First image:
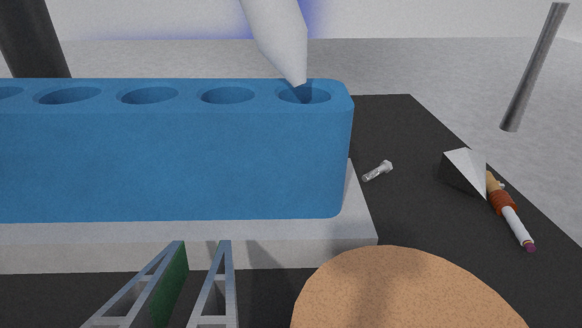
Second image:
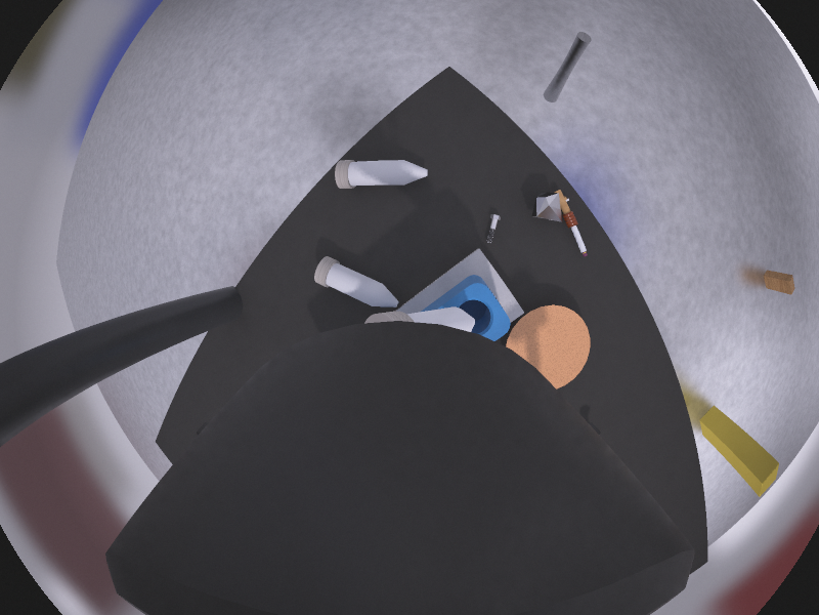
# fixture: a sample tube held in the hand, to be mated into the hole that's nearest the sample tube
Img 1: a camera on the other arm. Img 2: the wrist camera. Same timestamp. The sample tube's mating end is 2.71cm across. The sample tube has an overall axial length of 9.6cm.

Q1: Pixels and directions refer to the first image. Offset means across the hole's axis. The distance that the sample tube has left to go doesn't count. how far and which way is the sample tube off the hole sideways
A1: 2.5 mm left
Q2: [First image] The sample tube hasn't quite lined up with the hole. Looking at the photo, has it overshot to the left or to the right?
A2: It has overshot to the left.
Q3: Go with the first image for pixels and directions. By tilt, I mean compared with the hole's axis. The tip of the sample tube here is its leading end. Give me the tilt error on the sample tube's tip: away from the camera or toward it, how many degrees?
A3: Toward the camera, 23°
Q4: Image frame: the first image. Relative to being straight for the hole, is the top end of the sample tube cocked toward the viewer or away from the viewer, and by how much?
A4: Away from the viewer, 23°
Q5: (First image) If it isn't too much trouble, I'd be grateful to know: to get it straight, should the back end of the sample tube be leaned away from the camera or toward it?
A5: Toward
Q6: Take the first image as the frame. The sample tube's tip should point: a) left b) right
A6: a
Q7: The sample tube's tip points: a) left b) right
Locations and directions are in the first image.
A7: b
